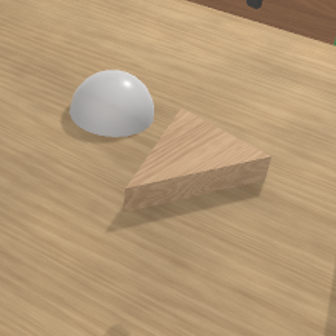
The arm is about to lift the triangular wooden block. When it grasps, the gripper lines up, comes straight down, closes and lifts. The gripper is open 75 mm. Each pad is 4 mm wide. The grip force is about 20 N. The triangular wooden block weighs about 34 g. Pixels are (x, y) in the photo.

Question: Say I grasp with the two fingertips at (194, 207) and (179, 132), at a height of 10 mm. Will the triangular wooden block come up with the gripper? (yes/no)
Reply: no
